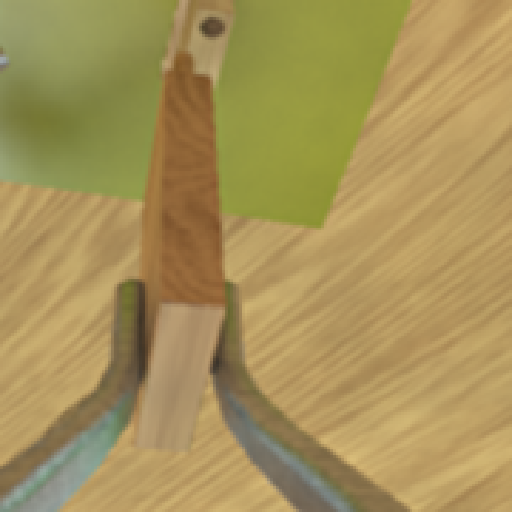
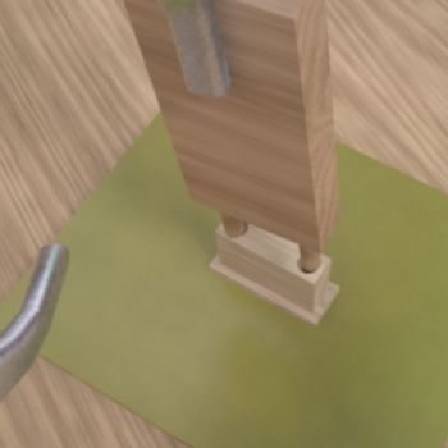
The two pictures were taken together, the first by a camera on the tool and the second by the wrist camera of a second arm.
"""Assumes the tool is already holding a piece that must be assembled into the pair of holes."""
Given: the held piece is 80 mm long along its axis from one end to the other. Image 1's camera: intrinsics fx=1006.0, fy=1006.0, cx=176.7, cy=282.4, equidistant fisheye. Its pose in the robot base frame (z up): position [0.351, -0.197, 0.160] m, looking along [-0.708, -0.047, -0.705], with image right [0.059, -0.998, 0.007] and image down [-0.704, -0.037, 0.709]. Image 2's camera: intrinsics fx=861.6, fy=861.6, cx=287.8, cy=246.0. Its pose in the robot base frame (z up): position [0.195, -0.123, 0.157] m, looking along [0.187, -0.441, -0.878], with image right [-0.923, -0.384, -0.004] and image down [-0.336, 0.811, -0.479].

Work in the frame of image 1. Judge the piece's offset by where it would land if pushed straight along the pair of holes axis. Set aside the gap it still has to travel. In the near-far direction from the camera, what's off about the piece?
It's too far from the camera.
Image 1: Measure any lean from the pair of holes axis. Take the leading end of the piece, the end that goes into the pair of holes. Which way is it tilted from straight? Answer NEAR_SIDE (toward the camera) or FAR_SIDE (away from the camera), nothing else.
FAR_SIDE
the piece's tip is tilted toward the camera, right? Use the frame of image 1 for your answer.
no
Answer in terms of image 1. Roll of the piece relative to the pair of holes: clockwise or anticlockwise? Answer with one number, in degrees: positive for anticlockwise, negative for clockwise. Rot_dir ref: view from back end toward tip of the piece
2.9
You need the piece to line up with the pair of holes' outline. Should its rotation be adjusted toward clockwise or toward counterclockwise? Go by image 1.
It should be adjusted toward clockwise.
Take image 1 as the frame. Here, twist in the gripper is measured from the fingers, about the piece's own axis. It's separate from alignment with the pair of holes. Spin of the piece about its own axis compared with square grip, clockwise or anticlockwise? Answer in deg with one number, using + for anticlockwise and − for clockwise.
-8.7
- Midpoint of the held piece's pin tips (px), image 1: (176, 101)
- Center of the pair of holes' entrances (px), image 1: (201, 66)
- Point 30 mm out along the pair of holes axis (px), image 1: (206, 152)
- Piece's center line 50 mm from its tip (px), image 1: (176, 253)
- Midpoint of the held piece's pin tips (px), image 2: (272, 247)
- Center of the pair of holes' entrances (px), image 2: (272, 245)
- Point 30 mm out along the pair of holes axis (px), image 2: (269, 174)
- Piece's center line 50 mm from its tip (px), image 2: (242, 101)
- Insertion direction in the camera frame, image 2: [0.00, 0.48, 0.88]
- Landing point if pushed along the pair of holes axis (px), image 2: (273, 267)
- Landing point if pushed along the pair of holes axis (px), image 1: (176, 74)
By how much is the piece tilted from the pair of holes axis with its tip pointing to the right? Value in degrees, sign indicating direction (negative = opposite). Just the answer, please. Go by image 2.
4.8
